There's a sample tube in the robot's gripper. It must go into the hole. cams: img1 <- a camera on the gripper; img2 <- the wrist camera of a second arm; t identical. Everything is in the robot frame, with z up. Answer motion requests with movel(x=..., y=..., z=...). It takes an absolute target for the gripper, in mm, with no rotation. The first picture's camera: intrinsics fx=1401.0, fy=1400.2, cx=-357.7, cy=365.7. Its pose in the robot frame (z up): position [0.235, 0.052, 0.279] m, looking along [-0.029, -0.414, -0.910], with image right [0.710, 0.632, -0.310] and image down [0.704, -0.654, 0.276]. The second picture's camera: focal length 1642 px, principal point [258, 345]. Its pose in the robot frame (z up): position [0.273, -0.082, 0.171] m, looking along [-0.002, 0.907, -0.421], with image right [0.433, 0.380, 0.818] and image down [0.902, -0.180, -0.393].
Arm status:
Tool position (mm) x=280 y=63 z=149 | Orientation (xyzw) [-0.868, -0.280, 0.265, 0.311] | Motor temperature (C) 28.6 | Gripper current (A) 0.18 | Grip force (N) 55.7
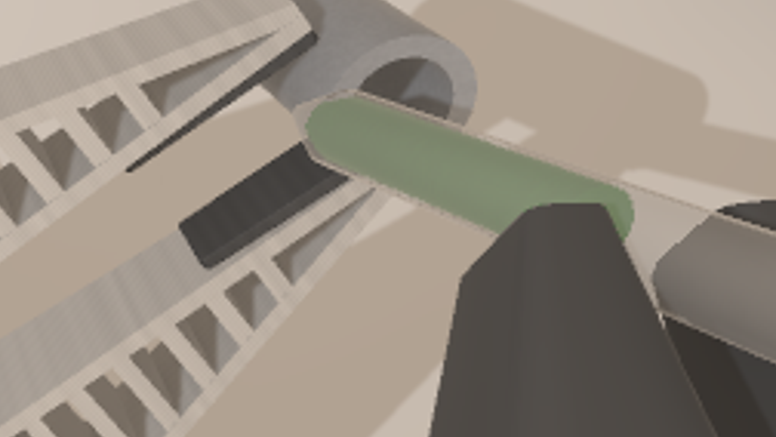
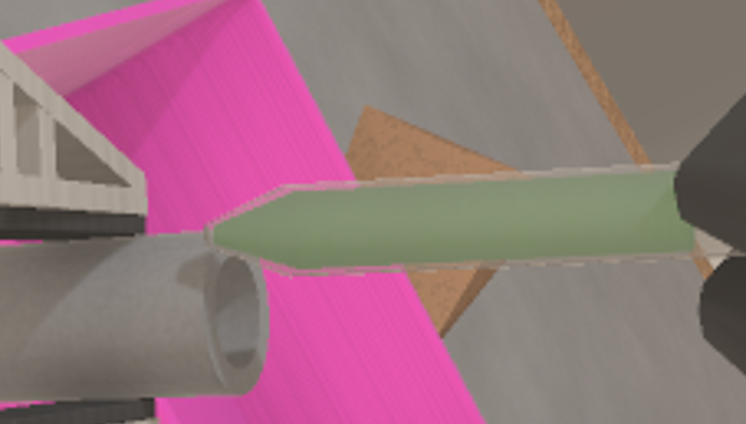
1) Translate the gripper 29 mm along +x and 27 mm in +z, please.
movel(x=309, y=63, z=176)
